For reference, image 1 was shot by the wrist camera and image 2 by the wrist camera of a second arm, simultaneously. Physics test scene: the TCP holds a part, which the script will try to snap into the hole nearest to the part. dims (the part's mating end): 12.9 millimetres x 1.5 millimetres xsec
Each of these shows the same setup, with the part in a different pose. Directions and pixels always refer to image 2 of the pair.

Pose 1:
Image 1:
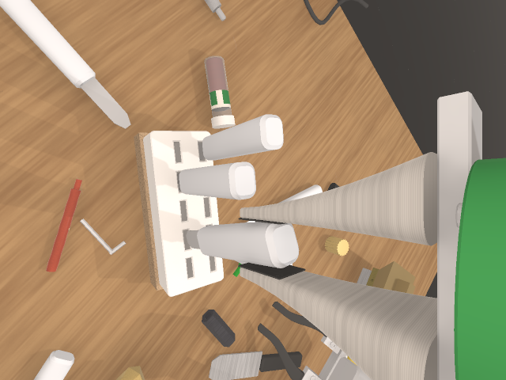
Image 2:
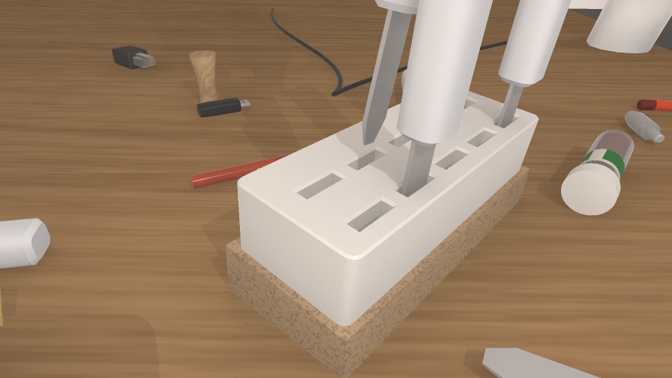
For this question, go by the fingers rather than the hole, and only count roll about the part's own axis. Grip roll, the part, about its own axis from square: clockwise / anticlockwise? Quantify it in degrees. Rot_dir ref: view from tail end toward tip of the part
12° anticlockwise

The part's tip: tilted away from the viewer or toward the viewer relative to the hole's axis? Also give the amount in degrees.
8° toward

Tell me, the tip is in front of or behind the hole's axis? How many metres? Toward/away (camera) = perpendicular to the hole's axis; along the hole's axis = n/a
0.002 m behind

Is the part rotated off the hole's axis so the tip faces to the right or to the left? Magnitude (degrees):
5° left
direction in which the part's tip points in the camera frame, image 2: [-0.19, 0.87, 0.46]

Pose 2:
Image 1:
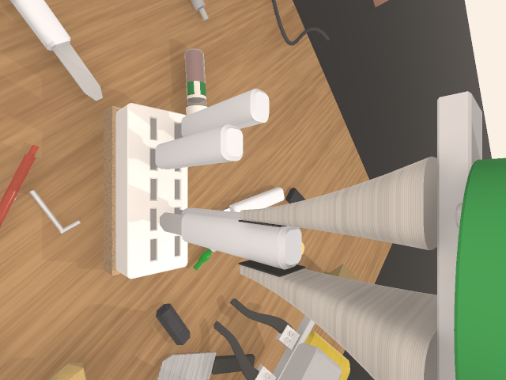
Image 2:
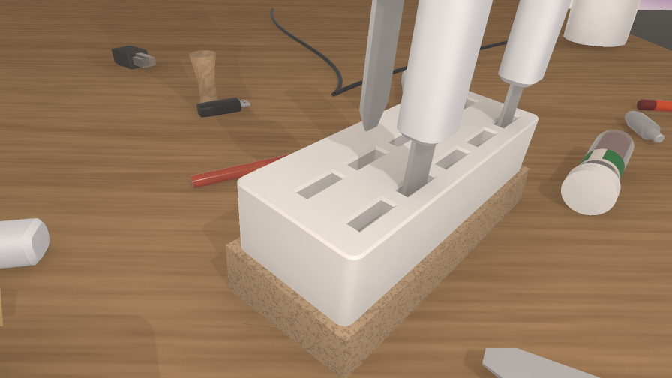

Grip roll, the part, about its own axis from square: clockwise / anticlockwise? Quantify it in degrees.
0°

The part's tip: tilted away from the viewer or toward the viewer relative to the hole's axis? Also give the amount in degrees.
0°

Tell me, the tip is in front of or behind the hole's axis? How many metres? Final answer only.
0.000 m

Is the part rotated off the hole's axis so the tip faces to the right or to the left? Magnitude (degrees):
0°

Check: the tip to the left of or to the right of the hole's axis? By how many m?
0.000 m
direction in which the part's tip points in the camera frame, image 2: [-0.08, 0.81, 0.57]
